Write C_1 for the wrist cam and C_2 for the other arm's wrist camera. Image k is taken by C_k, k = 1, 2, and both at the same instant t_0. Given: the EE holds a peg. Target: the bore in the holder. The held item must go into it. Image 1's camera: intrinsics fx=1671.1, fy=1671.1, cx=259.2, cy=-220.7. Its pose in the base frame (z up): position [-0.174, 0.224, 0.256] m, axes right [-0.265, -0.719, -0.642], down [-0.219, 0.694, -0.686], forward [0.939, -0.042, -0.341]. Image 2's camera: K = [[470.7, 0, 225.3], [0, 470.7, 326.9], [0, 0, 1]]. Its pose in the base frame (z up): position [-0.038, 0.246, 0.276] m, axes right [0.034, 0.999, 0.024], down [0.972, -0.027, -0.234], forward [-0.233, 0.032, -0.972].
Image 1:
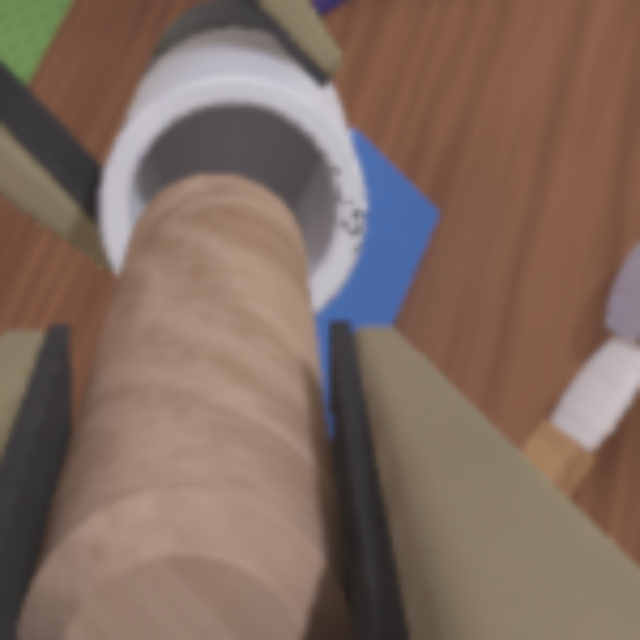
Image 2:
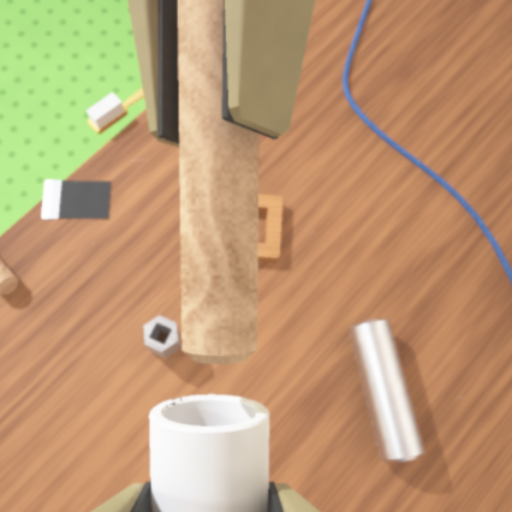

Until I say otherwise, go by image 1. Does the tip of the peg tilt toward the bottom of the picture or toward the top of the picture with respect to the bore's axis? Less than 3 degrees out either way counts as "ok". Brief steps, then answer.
Tip at (216, 259)
50 mm back along its center line: (196, 515)
If it were straight, that would be at (196, 515)
The difference has a component of 0.0 px toward the top of the picture
At about 19.45 px/mm, that's 0.0 / 19.45 = 0.0 mm
Its tail end leans asin(0.0 / 50) = 0° that way
So: ok
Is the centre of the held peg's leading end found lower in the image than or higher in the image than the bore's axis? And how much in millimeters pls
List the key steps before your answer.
Tip at (216, 259), bore at (232, 210)
Gap along the axis ≈ 10.3 mm
Pushed straight in, it lands at (218, 227)
Its miss has a component of 17.3 px toward the bottom of the picture
Scale that way ≈ 11.43 px/mm
Offset = 17.3 / 11.43 = 1.5 mm
So: 1.5 mm lower
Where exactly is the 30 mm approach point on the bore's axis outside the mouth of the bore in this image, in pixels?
(228, 312)
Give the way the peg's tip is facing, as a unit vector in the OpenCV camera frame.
[-0.01, 0.02, 1.00]
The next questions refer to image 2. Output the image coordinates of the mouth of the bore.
(209, 410)
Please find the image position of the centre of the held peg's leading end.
(219, 358)
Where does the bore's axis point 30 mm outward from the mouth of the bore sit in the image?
(209, 257)
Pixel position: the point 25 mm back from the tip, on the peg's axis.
(219, 229)
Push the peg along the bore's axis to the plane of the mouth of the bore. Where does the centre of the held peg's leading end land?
(219, 409)
